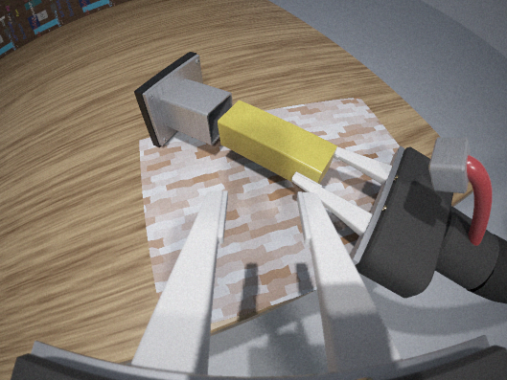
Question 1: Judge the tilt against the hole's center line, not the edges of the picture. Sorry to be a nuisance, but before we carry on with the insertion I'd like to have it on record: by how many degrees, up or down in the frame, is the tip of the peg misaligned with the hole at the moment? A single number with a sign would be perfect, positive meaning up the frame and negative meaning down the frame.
+3°
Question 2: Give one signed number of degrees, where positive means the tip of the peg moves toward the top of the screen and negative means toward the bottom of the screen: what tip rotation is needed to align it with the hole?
-3
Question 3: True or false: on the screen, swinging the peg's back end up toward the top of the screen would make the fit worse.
False
